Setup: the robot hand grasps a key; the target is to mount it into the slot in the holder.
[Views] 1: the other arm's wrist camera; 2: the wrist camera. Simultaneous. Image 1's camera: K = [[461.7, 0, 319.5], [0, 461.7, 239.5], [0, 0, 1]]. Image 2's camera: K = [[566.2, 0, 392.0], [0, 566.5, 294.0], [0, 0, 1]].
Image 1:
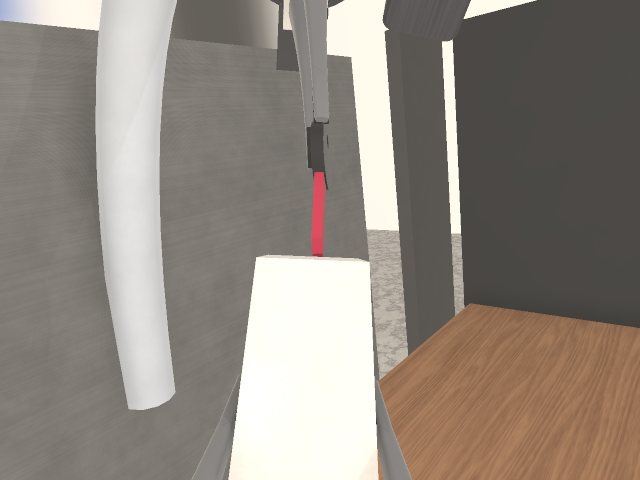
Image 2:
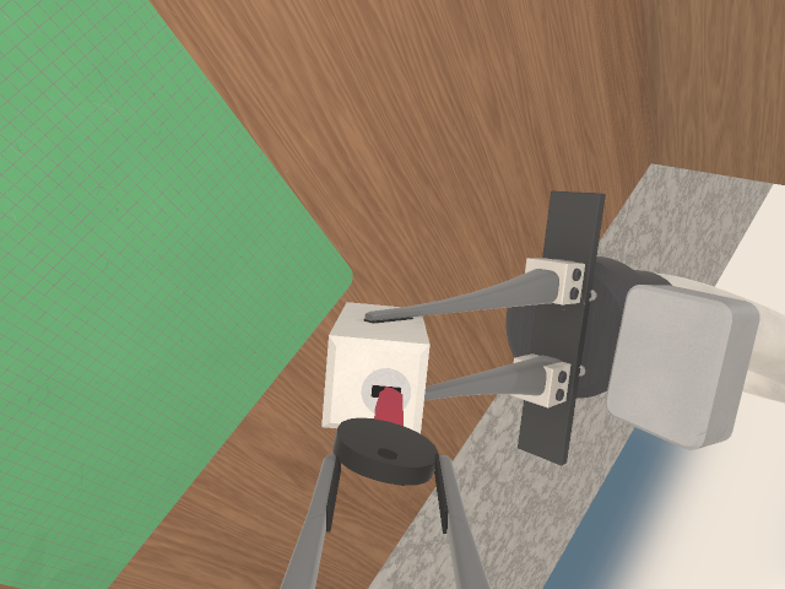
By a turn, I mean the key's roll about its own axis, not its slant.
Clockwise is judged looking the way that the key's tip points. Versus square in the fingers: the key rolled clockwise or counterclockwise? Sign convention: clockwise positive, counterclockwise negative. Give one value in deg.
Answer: 14
